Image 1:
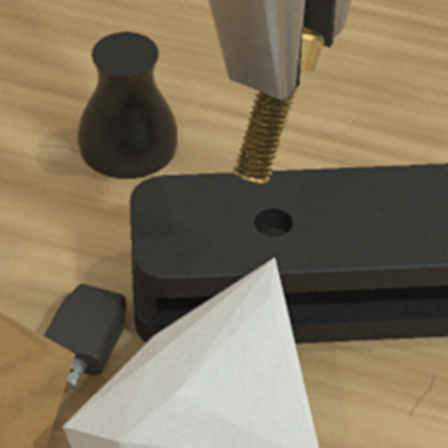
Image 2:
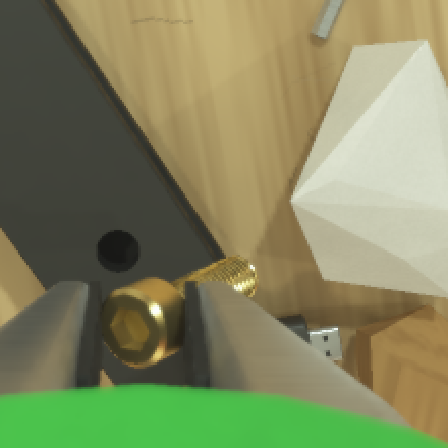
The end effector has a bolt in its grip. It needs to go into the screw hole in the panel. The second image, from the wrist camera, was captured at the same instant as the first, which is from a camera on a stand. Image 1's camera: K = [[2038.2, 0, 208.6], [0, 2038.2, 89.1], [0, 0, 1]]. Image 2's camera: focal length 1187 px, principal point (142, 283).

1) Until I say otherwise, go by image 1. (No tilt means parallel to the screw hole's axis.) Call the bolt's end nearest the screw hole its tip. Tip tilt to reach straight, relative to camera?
32° away from the camera.

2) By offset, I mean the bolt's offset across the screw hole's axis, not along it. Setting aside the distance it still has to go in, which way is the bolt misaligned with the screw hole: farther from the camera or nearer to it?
Nearer

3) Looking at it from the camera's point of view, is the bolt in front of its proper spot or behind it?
front

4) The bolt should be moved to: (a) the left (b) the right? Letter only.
b

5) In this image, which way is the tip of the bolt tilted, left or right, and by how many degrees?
Left, 15 degrees

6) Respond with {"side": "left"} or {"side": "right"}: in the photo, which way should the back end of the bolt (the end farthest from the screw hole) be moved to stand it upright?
{"side": "left"}
